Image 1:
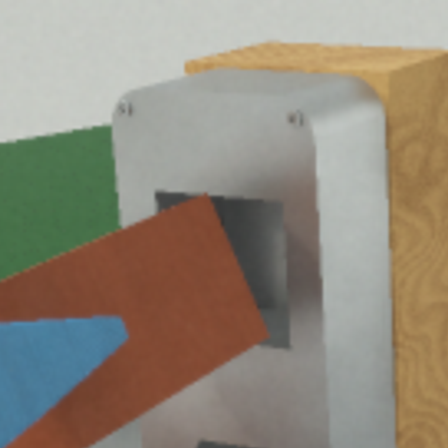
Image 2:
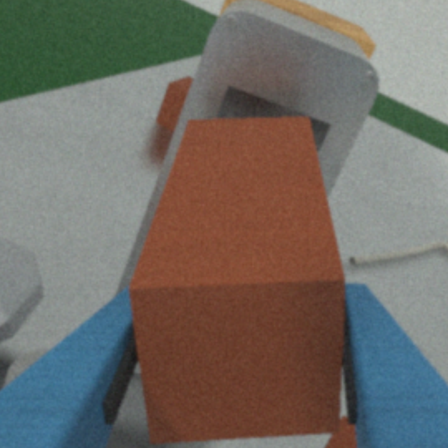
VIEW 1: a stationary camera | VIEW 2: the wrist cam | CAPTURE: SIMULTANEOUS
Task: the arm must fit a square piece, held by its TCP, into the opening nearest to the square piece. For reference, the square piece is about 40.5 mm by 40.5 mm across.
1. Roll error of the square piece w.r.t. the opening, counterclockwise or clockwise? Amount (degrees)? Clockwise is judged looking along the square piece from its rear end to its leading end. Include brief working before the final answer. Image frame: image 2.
Across its leading end, its midline runs from [192, 173] to [308, 170]
Matched to the opening, that would run from [195, 153] to [304, 189]
So it's rolled about 23° counterclockwise
Final answer: Counterclockwise, 23°
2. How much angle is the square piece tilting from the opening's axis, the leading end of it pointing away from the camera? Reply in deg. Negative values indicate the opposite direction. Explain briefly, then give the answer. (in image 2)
Leading end at [251, 171]
50 mm back along its center line: [247, 258]
If it were straight, that would be at [240, 253]
The difference has a component of 4.4 px away from the camera
At about 3.26 px/mm, that's 4.4 / 3.26 = 1.3 mm
Its rear end leans asin(1.3 / 50) = 1° that way, so its leading end points towards the camera
Final answer: -1
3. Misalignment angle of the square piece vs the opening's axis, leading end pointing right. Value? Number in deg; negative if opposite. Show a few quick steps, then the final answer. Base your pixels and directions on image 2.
Leading end at [251, 171]
50 mm back along its center line: [247, 258]
If it were straight, that would be at [240, 253]
The difference has a component of 7.7 px right
At about 3.81 px/mm, that's 7.7 / 3.81 = 2.0 mm
Its rear end leans asin(2.0 / 50) = 2° that way, so its leading end points left
Final answer: -2
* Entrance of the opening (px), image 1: [222, 270]
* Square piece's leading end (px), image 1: [180, 288]
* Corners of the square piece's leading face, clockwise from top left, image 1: [92, 240], [207, 192], [269, 336], [155, 377]
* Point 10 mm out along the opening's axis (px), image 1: [202, 278]
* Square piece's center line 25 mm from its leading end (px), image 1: [129, 314]
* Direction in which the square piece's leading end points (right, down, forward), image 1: [0.39, -0.38, 0.84]
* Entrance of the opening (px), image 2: [260, 152]
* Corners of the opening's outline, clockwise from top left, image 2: [228, 85], [331, 124], [290, 214], [192, 179]
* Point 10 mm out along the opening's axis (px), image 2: [259, 163]
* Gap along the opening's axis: 17.4 mm
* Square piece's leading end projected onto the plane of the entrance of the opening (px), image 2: [253, 152]
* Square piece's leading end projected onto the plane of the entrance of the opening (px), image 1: [215, 272]
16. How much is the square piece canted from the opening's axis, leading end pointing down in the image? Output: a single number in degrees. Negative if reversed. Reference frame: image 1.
-2
